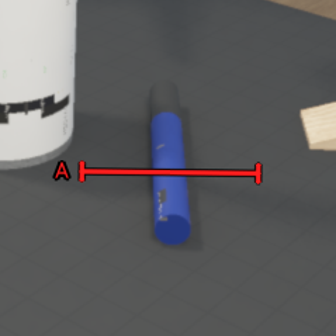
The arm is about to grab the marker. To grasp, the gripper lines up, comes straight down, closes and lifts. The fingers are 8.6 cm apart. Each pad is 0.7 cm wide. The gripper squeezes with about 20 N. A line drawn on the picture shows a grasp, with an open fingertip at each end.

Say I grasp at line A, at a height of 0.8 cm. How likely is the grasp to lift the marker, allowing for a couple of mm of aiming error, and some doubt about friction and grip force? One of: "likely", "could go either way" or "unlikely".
likely
